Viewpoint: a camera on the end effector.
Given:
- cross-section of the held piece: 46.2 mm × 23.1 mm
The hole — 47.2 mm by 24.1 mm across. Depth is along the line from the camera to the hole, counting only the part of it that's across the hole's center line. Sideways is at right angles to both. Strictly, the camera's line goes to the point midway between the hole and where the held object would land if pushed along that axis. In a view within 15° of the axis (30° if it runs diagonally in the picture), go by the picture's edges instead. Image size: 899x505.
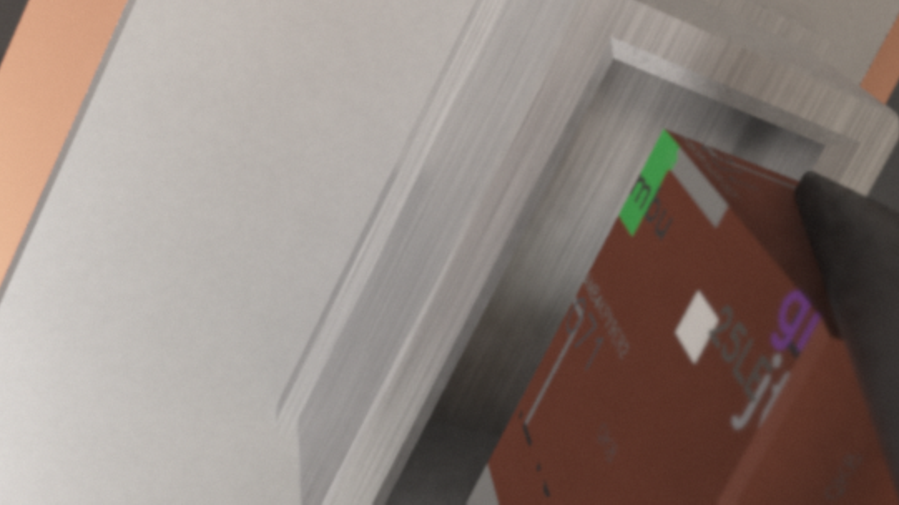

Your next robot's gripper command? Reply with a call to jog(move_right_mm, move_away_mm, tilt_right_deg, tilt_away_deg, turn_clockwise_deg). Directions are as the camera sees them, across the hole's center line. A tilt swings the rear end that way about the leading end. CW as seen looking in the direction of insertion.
jog(0.3, -0.2, 0, 0, 0)
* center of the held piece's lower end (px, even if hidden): (649, 406)
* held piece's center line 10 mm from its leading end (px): (690, 486)
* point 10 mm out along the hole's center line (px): (649, 398)

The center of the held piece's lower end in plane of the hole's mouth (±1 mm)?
no
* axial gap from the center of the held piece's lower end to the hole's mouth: 10.8 mm
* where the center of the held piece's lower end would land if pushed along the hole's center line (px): (613, 336)
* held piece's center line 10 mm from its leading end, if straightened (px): (690, 486)
